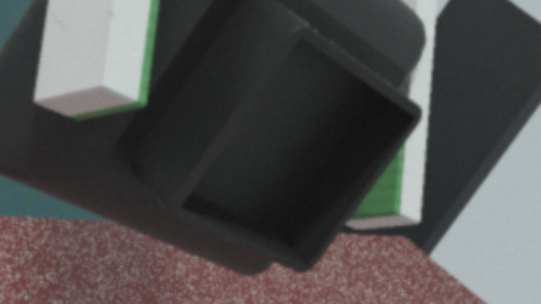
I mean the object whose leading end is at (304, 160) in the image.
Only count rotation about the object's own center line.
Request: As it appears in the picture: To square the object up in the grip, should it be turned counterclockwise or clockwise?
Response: counterclockwise
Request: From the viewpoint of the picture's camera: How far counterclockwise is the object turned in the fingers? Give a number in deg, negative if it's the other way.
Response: -4
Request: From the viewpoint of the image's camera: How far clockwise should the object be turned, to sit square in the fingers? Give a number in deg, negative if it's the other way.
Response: -4
